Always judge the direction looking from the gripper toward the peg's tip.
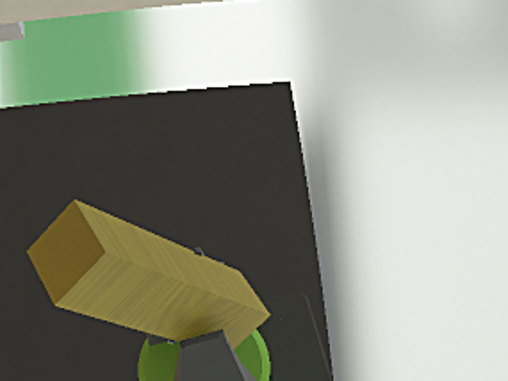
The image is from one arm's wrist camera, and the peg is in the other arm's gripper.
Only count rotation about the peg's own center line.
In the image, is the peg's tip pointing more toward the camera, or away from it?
Toward
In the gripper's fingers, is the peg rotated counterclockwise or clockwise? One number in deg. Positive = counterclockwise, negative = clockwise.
-20.4
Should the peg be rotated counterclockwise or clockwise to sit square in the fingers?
Counterclockwise
